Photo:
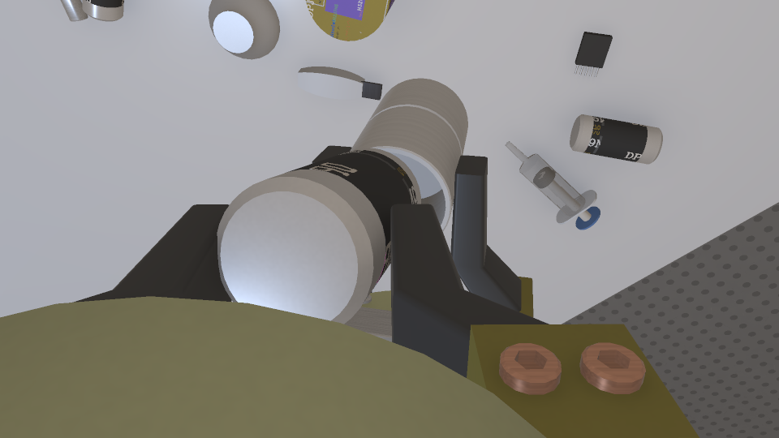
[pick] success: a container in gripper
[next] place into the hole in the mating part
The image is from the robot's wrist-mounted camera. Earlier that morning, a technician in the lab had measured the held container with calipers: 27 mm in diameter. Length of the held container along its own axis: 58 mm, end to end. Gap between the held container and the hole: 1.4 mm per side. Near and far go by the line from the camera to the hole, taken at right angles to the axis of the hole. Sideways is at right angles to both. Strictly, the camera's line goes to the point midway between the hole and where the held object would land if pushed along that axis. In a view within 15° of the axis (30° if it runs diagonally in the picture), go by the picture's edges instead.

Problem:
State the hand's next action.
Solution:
Tilt the container's rear end 7° right and 18° farther from the camera, pivoting on its leading end. Shift the container 5.1 mm right and 1.5 mm farther from the camera. Then guide it straight in.
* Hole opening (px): [390, 203]
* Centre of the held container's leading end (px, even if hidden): [371, 199]
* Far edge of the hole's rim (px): [372, 243]
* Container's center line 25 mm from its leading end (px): [344, 219]
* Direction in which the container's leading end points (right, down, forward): [0.19, -0.21, 0.96]
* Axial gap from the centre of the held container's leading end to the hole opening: 4.3 mm
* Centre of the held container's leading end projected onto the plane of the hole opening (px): [374, 191]
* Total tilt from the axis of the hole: 19°
